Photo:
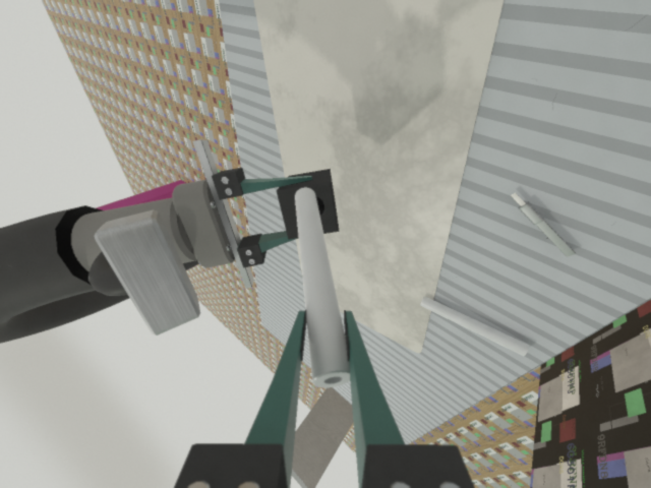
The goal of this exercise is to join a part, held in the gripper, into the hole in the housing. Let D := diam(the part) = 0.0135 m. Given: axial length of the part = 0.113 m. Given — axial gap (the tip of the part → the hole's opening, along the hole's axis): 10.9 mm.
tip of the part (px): (305, 196)
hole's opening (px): (313, 207)
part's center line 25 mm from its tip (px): (308, 219)
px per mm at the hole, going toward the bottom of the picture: 1.4
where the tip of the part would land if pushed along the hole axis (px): (306, 193)
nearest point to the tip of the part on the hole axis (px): (312, 212)
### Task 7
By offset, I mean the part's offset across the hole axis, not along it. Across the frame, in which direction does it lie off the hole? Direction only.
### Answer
left
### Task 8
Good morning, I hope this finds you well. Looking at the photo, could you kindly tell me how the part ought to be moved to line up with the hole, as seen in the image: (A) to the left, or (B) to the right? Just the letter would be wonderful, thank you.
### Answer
B
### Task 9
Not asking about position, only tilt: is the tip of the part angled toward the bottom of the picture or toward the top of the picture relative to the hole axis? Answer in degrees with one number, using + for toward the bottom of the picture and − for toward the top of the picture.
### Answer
-18
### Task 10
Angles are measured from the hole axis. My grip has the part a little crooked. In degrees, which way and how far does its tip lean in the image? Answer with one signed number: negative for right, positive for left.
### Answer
8°
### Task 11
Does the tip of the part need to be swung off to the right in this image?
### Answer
Yes.
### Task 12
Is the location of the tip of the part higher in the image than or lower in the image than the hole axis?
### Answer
higher
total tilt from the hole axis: 20°
